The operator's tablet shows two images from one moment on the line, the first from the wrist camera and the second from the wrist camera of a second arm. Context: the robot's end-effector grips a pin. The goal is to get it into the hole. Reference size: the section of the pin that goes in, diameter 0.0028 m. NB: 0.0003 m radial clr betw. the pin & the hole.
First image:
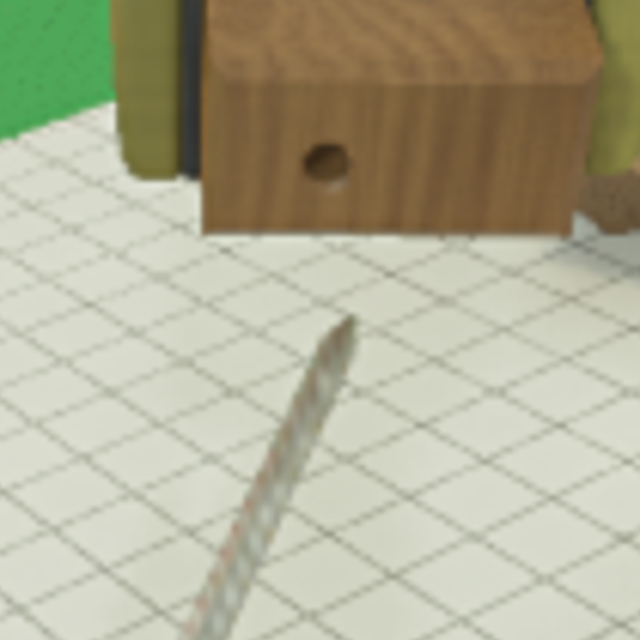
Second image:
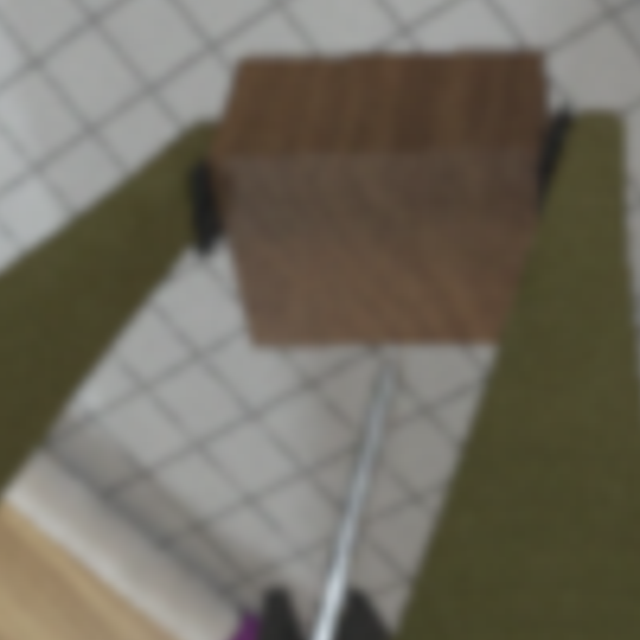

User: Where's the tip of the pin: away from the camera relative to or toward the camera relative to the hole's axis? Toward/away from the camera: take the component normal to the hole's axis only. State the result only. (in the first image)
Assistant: away

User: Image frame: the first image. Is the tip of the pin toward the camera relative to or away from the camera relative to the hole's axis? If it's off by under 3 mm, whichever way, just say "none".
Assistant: away

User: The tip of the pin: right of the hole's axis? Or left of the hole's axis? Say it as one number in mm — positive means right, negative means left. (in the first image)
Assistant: 0

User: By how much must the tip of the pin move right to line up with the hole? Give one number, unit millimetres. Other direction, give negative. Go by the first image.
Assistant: 0
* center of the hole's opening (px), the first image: (327, 167)
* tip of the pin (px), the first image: (352, 315)
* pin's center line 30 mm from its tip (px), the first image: (230, 580)
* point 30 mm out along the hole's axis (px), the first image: (358, 415)
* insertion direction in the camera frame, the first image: [0.02, -0.69, 0.73]
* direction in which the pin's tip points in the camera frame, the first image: [0.34, -0.65, 0.68]
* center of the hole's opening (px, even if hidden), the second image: (359, 296)
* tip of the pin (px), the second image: (396, 347)
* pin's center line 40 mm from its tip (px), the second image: (333, 594)
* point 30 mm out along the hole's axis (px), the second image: (403, 515)
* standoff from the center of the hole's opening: 11 mm
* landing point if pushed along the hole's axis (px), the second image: (381, 259)
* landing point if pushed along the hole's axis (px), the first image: (341, 229)

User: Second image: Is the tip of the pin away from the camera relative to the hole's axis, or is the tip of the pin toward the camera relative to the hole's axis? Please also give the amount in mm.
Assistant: away, 5 mm
